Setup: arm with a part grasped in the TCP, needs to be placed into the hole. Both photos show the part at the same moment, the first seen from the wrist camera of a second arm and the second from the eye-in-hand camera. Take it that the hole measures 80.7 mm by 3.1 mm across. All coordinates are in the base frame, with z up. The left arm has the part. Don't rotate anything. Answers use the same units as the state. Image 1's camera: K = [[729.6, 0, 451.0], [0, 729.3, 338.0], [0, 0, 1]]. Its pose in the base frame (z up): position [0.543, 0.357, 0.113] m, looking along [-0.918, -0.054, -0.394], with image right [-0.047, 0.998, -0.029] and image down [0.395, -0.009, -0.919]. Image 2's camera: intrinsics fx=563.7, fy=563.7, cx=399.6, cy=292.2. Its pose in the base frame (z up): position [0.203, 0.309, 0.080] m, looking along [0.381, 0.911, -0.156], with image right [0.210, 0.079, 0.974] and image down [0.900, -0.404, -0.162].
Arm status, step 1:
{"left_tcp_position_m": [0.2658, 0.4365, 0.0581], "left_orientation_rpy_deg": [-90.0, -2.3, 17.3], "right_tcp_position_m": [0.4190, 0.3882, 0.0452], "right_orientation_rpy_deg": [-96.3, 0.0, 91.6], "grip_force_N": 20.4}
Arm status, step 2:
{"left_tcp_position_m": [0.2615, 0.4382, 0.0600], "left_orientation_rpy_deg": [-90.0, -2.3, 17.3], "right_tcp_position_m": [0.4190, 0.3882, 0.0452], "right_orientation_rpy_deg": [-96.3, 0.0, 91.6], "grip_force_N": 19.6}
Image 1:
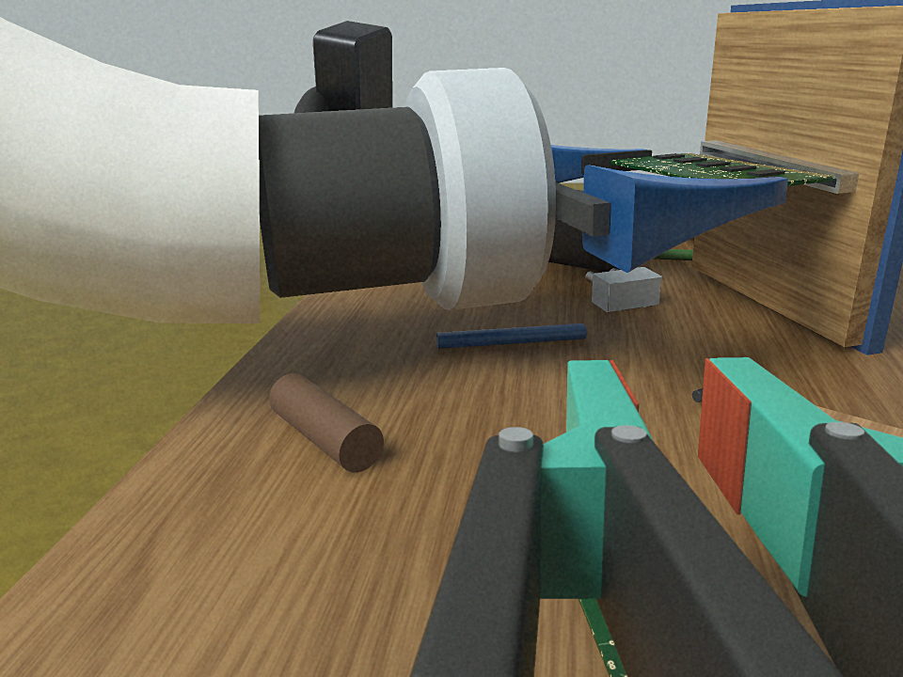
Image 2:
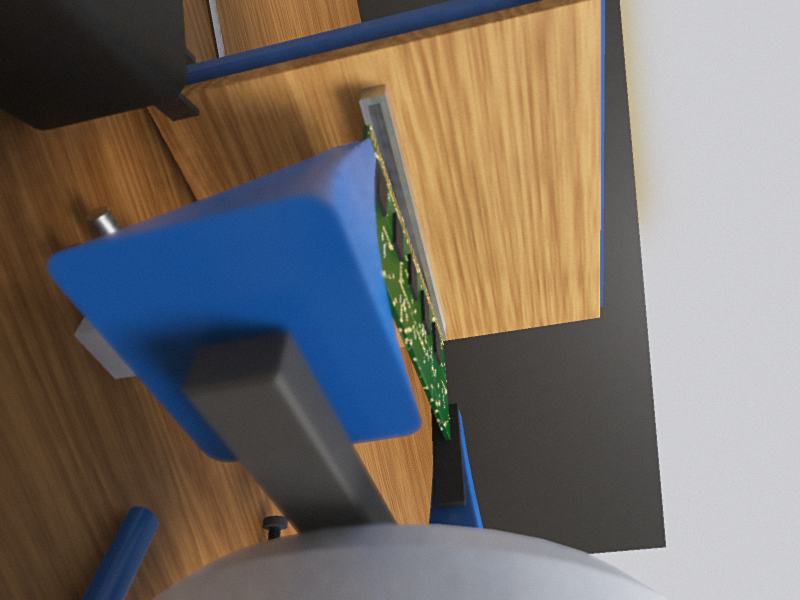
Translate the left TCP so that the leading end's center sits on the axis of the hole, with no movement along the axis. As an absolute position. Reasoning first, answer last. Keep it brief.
Now at [0.2615, 0.4382, 0.0600]
Move by [-0.0002, -0.0001, 0.0000]
x: 0.2615 - 0.0002 = 0.2613
y: 0.4382 - 0.0001 = 0.4381
z: 0.0600 + 0.0000 = 0.0600
So: [0.2613, 0.4381, 0.0600]
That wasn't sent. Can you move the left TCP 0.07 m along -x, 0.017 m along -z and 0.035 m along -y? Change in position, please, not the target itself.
[-0.0700, -0.0350, -0.0170]
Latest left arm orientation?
[-90.0, -2.3, 17.3]
